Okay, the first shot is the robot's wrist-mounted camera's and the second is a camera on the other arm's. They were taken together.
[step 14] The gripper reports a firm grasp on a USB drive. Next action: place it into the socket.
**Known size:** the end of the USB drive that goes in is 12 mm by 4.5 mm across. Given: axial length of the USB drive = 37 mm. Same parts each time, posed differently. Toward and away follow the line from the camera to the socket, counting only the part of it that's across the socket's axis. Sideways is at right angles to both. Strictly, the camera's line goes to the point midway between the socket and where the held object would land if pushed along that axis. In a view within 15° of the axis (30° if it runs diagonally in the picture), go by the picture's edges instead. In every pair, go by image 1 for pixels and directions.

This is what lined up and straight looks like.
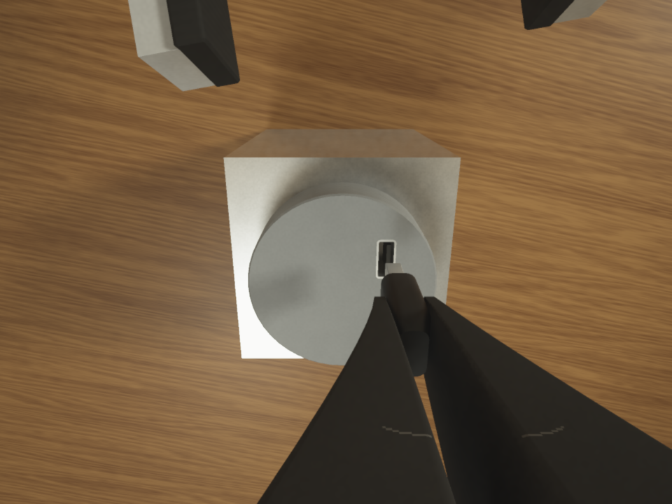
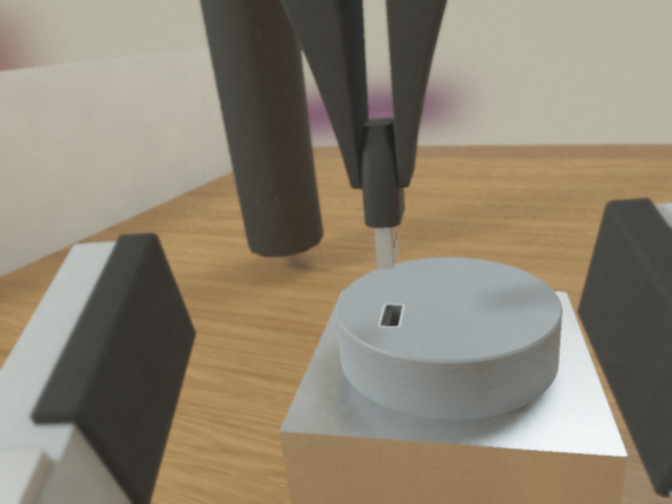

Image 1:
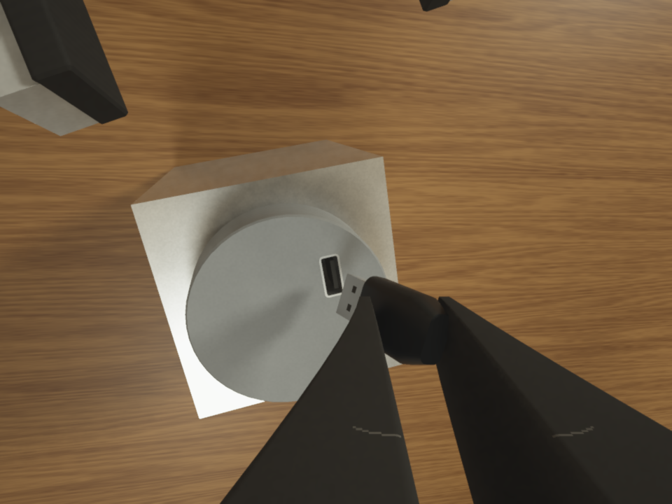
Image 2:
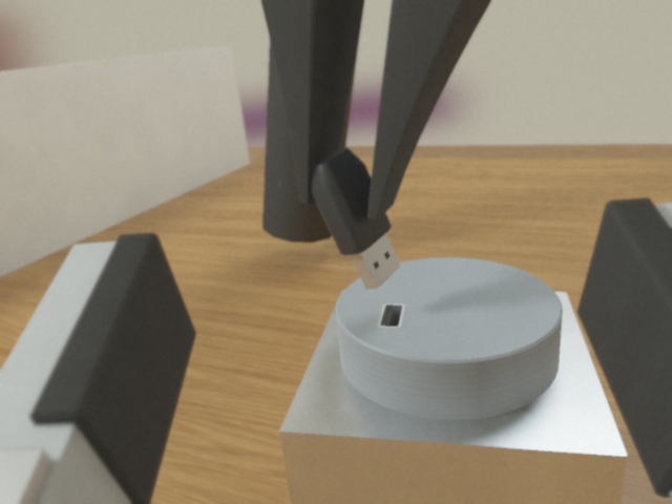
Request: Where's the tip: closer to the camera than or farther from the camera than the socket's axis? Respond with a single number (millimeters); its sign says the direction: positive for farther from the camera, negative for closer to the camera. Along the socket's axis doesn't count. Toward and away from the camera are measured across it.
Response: 3
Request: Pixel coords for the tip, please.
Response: x=347, y=294
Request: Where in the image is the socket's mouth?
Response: x=332, y=275
